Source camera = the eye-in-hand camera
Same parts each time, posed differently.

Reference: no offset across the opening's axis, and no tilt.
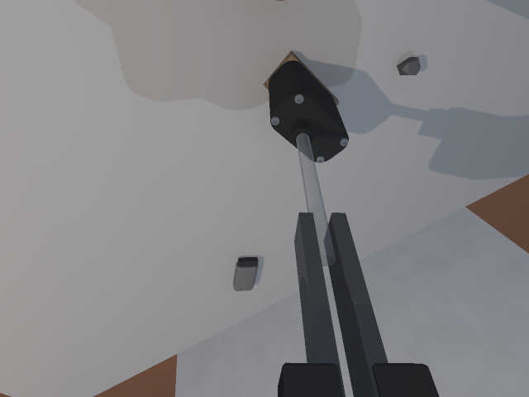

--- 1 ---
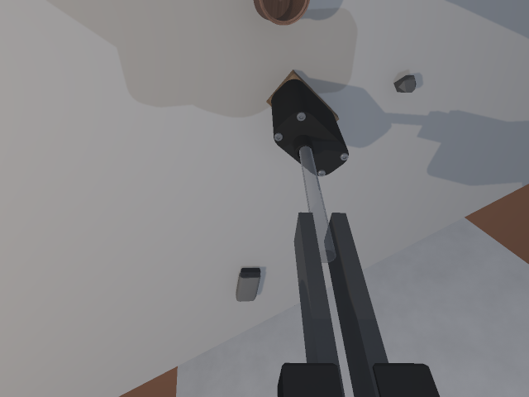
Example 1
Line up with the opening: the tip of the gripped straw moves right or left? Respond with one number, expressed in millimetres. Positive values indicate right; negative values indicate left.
-1
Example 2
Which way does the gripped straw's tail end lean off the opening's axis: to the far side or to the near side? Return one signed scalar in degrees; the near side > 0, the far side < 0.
7
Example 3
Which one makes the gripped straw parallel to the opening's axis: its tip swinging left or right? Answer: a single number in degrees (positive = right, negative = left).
0
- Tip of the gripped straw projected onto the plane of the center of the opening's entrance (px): [305, 150]
